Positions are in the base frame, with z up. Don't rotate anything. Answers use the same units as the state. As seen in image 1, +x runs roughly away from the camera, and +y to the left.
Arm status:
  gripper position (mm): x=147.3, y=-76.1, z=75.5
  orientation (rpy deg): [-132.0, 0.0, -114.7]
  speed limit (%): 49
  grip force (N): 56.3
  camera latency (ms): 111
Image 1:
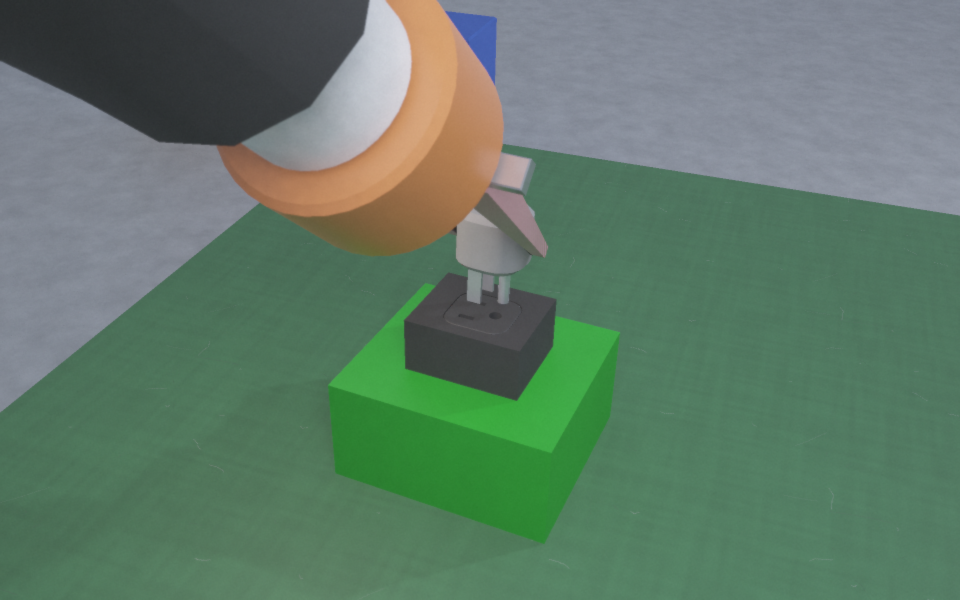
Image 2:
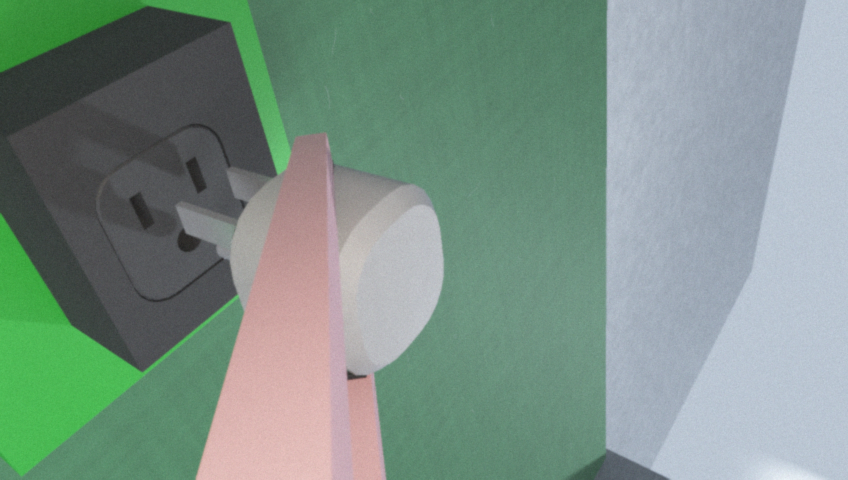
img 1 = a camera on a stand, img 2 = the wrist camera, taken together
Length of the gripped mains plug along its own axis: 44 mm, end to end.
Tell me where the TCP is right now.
x=147.3, y=-76.1, z=75.5
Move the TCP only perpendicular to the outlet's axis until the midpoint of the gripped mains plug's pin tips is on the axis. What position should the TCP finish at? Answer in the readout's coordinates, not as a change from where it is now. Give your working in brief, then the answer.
Now at x=147.3, y=-76.1, z=75.5
Move by x=-2.5, y=3.3, z=0.0
x: 147.3 - 2.5 = 144.8
y: -76.1 + 3.3 = -72.8
z: 75.5 + 0.0 = 75.5
So: x=144.8, y=-72.8, z=75.5
